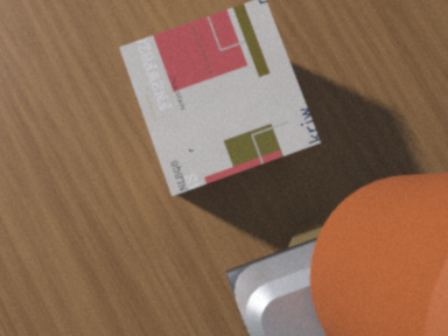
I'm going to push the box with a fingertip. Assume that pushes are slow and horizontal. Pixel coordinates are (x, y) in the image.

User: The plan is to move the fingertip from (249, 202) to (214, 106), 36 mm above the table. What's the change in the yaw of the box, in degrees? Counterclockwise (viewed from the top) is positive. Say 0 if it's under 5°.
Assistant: 0
